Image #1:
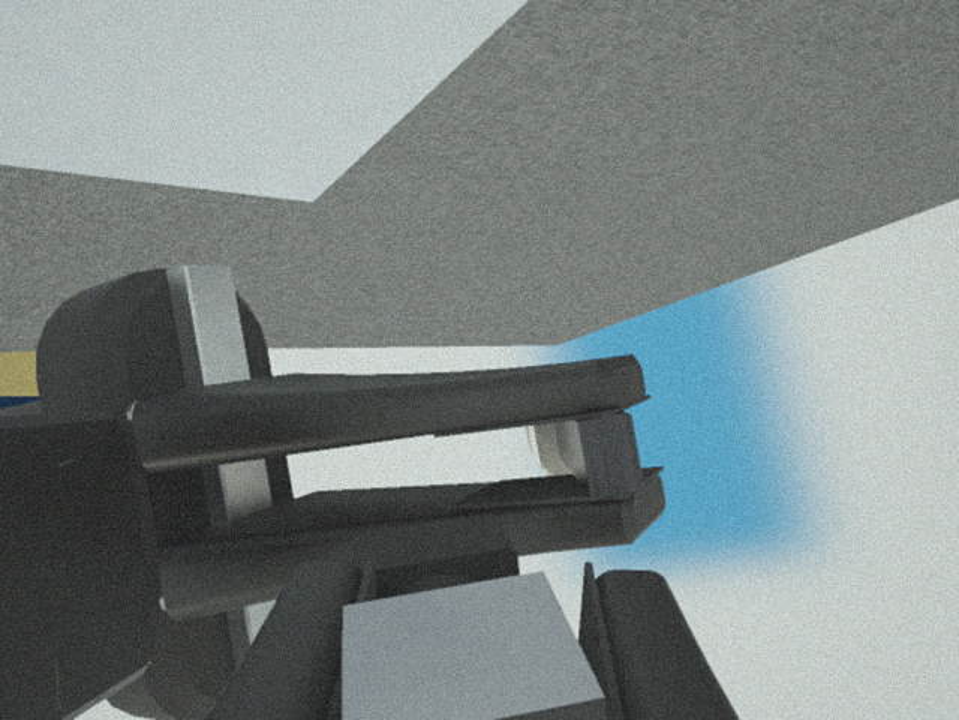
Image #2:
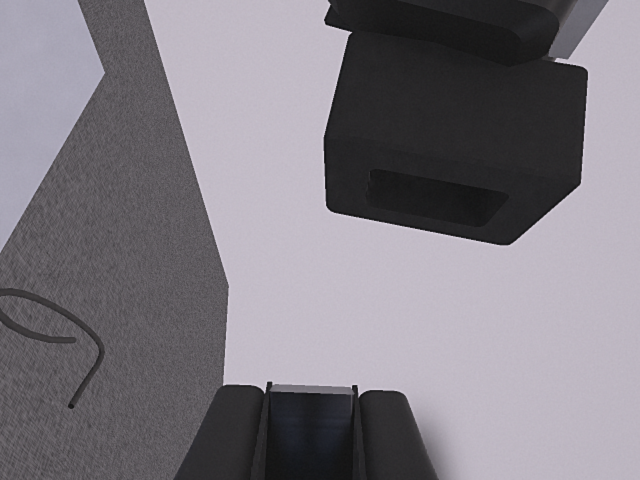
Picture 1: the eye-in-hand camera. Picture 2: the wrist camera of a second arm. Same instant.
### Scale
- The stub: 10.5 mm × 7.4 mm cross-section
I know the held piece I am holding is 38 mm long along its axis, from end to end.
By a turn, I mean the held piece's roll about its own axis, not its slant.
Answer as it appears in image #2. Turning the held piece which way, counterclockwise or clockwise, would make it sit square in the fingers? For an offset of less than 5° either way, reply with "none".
counterclockwise
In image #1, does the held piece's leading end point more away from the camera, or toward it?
away
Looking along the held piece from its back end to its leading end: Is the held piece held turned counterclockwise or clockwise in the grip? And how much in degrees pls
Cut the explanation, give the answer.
counterclockwise, 8°
